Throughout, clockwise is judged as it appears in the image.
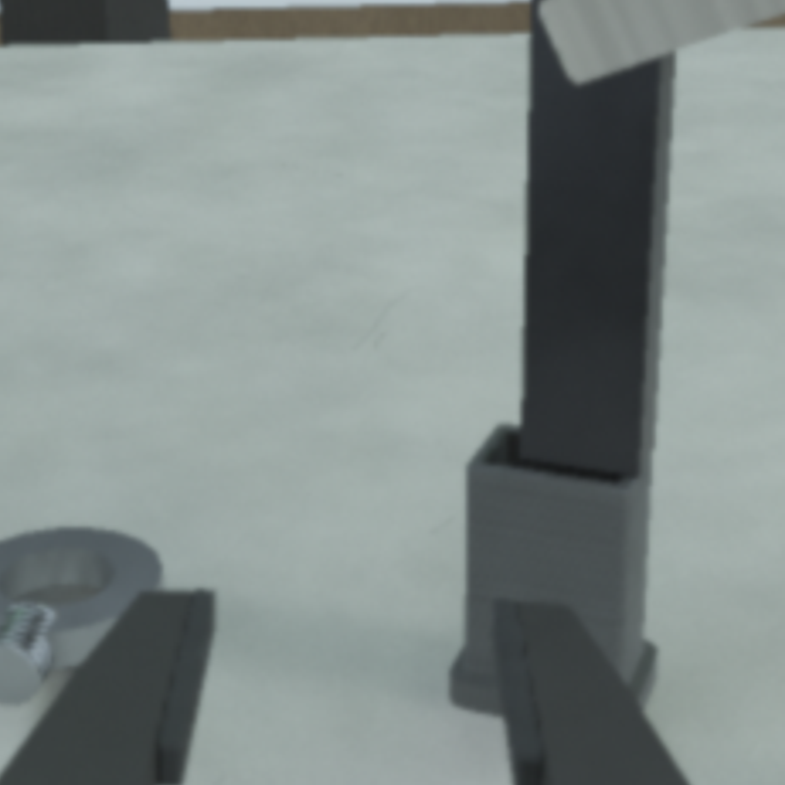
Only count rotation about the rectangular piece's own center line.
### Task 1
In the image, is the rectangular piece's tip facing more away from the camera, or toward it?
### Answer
Away
